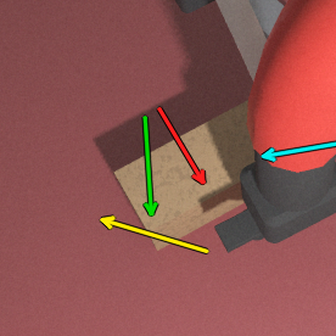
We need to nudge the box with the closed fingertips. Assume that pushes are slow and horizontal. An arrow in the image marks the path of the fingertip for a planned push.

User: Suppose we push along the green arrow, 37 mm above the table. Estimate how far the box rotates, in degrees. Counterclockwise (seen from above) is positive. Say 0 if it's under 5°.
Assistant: 35
